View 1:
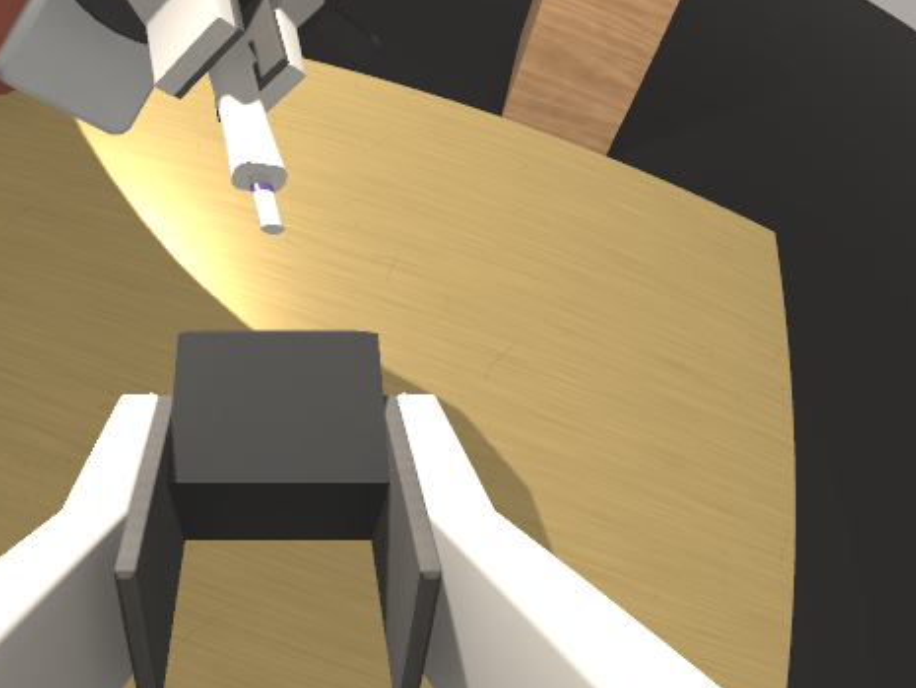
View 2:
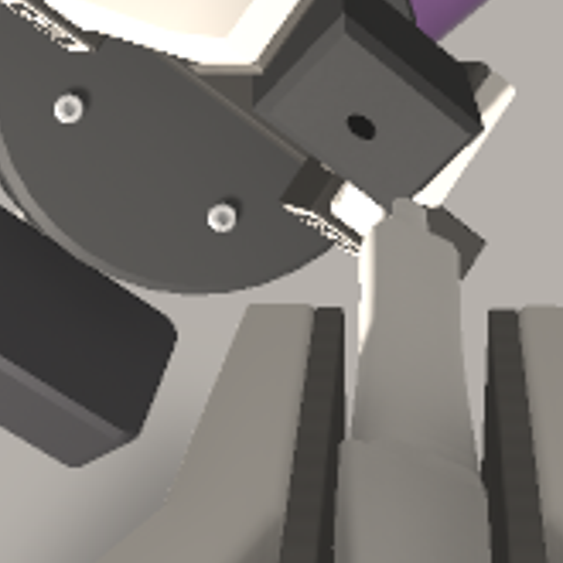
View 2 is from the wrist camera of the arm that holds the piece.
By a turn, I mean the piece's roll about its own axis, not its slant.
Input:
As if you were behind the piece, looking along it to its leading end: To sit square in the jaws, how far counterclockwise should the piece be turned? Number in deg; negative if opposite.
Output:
24.4
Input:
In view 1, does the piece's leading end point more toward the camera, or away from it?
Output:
toward
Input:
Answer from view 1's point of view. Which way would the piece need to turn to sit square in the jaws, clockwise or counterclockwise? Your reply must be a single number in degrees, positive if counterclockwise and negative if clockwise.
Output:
-24.4
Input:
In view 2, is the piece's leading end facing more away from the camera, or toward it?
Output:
away
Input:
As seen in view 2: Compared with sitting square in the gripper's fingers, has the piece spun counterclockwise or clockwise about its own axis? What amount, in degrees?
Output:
clockwise, 24.4°
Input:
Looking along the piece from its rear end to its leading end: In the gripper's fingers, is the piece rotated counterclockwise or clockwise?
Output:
clockwise
